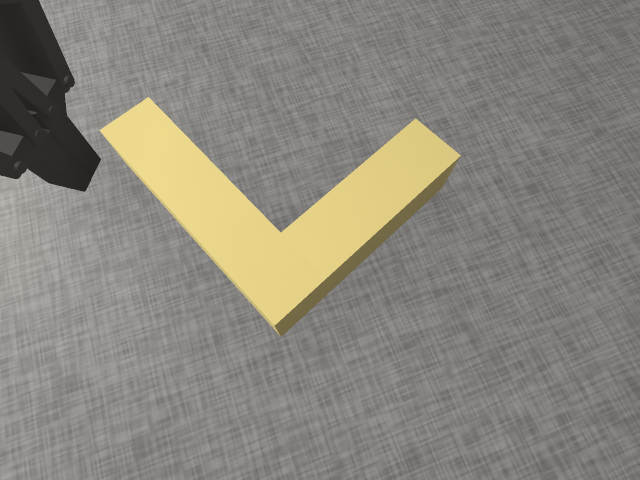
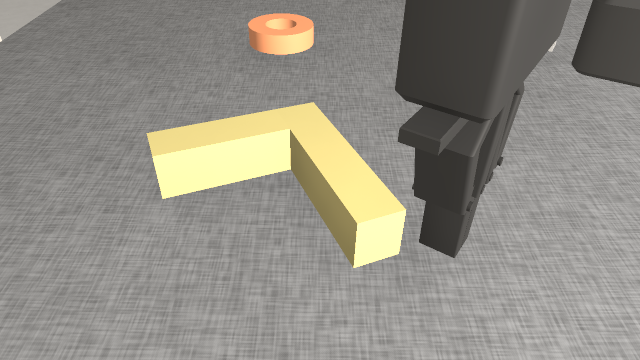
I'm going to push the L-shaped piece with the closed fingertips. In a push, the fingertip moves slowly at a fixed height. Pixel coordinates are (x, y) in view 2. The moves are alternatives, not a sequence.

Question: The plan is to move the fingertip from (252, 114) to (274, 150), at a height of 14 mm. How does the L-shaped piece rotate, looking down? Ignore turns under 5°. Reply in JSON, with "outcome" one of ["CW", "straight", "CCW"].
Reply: {"outcome": "straight"}

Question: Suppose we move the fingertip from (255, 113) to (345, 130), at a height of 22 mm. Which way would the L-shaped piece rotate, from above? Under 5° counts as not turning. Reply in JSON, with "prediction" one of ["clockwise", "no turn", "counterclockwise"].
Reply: {"prediction": "clockwise"}

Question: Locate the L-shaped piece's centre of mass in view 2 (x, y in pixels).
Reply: (284, 164)

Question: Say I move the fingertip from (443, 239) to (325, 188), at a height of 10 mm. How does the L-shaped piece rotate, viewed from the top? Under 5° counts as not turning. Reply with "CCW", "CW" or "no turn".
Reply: CW

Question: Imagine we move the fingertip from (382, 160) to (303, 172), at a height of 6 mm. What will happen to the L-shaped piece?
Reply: It slides along with almost no turn.

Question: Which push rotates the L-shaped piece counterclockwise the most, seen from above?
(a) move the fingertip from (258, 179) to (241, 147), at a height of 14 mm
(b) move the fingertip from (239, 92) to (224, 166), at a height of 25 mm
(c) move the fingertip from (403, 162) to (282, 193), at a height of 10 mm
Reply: (b)
